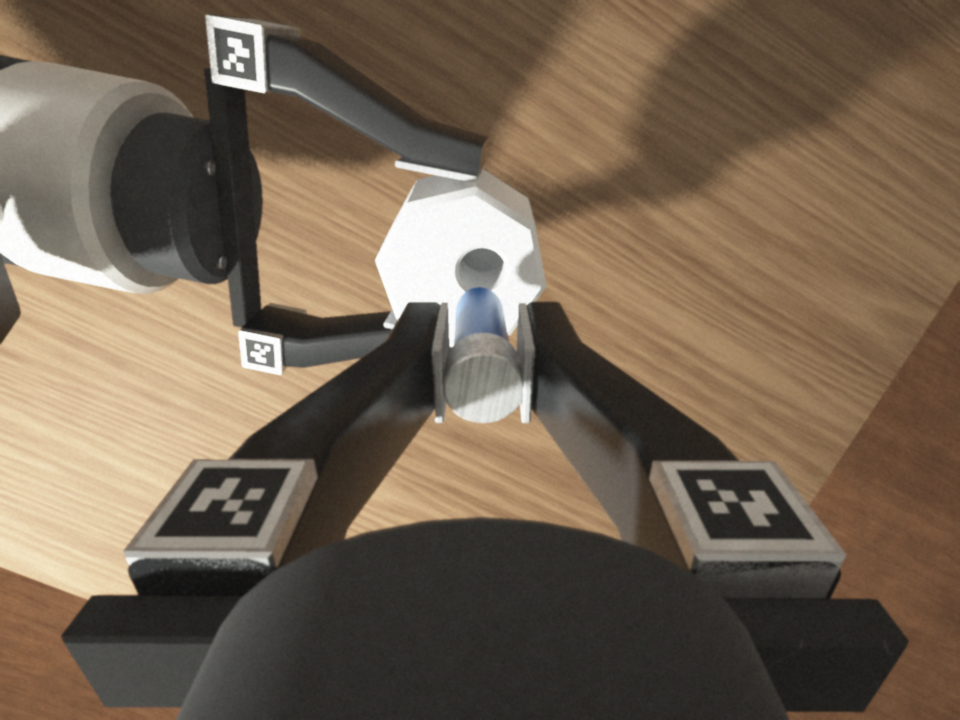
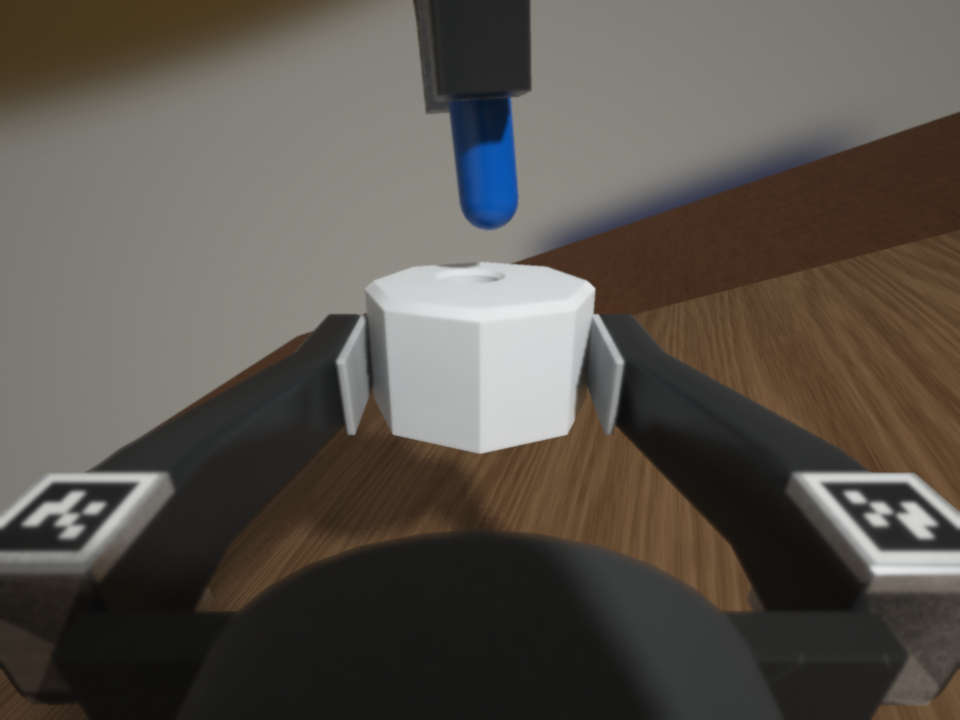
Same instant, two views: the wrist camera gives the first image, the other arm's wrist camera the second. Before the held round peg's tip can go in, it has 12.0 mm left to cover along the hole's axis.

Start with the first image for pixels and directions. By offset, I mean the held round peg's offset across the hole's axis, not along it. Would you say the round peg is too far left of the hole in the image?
Yes
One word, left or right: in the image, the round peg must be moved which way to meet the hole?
right
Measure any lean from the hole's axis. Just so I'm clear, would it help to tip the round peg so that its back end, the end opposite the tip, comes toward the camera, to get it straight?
No
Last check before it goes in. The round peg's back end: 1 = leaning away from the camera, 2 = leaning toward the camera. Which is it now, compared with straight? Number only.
2
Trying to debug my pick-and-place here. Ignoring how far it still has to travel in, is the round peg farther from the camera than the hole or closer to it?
Farther
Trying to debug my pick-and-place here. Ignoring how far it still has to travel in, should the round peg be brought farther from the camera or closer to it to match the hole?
Closer
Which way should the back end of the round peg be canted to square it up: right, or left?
It should be canted left.
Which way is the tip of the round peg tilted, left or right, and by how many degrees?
Left, 1.6 degrees
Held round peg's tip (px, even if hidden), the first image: (478, 303)
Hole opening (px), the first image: (482, 272)
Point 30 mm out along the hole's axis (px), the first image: (482, 313)
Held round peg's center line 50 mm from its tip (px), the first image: (483, 379)
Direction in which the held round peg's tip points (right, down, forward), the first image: [-0.02, -0.45, 0.89]
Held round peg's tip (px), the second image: (491, 229)
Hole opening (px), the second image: (470, 275)
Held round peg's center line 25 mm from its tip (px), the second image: (481, 122)
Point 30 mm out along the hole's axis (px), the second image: (469, 153)
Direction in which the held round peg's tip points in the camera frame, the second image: [0.10, 0.93, 0.34]
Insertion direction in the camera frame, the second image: [0.00, 0.93, 0.36]
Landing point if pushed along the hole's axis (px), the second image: (491, 275)
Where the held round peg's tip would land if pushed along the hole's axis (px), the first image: (479, 287)
